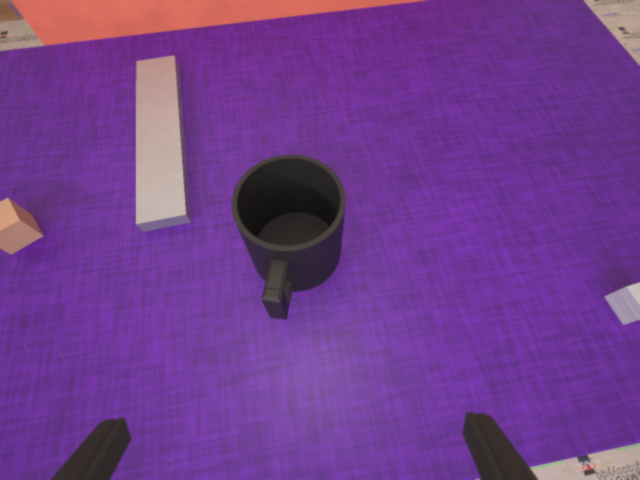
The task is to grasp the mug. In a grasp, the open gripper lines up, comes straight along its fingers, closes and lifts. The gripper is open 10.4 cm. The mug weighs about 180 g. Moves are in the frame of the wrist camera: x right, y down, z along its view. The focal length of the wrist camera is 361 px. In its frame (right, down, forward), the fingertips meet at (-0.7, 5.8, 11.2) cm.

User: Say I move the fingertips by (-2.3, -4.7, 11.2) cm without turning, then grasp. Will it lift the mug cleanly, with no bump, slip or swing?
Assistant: No
